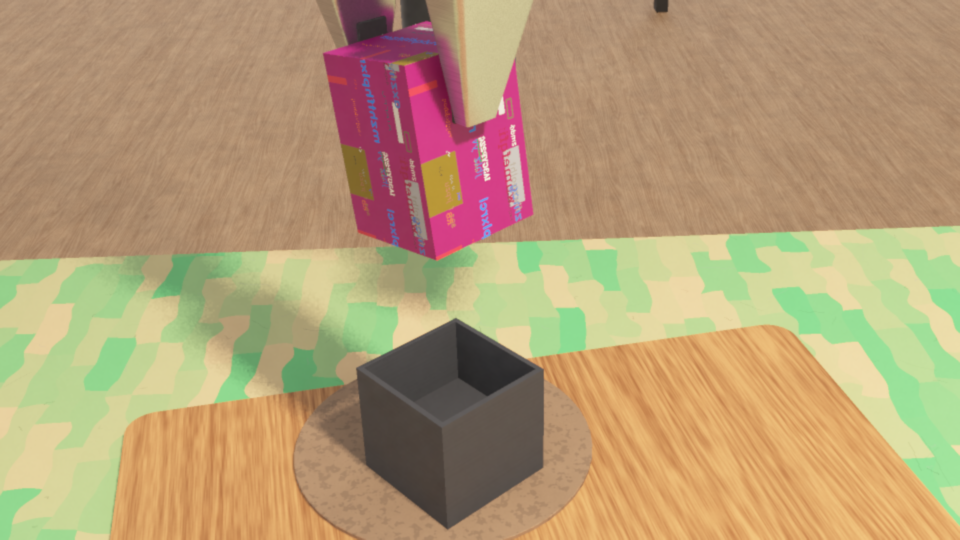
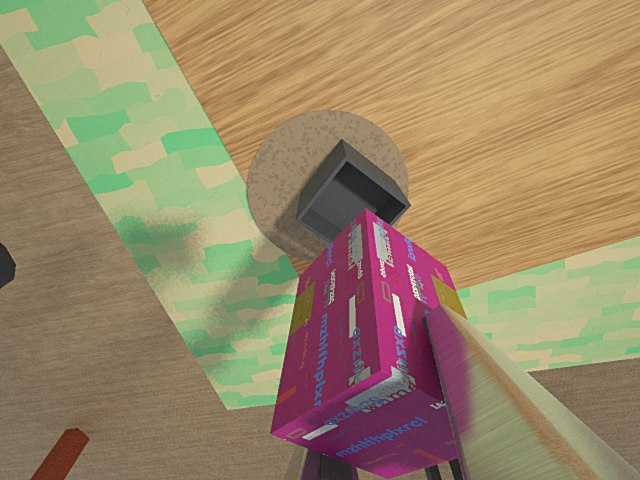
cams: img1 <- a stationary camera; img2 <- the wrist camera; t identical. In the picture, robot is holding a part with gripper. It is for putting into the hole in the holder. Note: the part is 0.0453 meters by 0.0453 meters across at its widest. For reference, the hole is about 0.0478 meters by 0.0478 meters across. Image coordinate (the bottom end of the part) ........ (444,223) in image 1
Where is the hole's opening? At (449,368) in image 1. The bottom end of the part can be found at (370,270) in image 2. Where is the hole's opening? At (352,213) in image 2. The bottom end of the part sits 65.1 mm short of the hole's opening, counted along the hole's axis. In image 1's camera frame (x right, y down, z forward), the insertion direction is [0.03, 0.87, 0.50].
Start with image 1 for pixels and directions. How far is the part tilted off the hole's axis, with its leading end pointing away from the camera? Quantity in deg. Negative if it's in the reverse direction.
-6
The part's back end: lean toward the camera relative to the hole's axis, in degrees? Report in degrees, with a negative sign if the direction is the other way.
-6
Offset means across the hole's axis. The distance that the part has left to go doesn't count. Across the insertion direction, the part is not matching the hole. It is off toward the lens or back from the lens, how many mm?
Toward the lens, 2.3 mm.
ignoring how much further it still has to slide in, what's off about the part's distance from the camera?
it's too close
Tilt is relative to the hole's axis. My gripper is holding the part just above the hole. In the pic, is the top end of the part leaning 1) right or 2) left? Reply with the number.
2
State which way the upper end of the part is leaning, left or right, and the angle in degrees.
Left, 6 degrees
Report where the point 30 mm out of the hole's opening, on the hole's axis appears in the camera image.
(446,303)
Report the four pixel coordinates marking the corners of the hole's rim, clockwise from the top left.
(364,367), (455,321), (535,368), (442,422)
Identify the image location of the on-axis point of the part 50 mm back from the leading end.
(423,88)
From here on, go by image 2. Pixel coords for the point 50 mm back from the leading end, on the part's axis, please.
(379,378)
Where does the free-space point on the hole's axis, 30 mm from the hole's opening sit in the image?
(357,235)
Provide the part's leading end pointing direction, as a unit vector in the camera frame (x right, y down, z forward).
[0.08, -0.59, 0.81]
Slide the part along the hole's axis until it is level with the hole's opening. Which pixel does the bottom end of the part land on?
(355,210)
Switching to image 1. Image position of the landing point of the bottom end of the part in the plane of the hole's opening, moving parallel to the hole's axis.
(452,371)
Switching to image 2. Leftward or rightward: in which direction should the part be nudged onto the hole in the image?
Leftward
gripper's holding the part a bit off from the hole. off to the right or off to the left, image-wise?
to the right
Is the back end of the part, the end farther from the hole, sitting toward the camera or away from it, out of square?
Away from it
